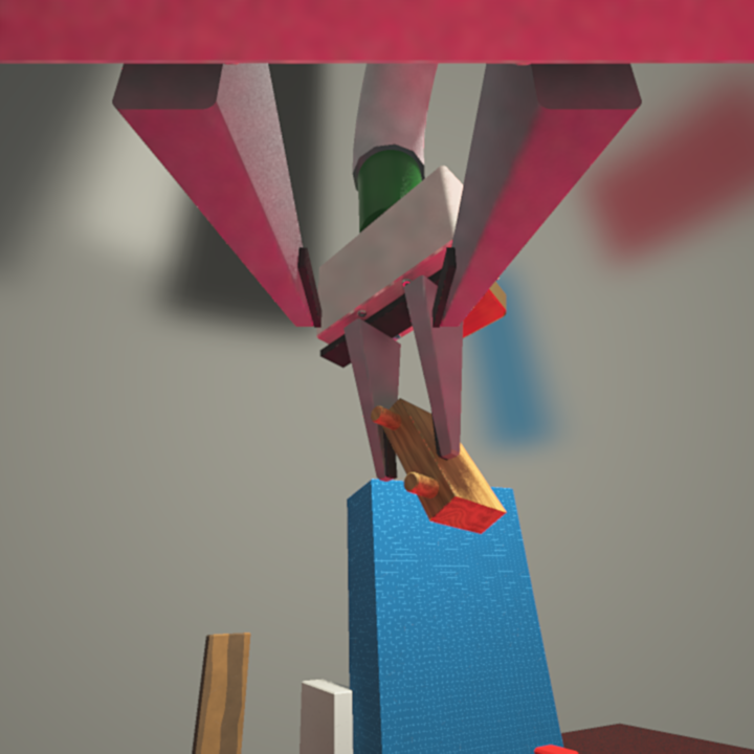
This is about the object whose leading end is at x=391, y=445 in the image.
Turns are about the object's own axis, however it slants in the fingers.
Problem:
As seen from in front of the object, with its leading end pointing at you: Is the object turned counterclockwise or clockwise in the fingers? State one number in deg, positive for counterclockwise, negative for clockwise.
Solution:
24.4

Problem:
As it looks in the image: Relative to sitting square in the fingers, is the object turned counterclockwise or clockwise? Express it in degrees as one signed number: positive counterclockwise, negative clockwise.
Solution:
24.4

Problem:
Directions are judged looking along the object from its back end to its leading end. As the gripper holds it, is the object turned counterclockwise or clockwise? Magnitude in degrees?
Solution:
Clockwise, 24.4°

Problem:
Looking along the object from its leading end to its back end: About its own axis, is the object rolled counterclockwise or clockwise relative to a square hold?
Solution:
Counterclockwise
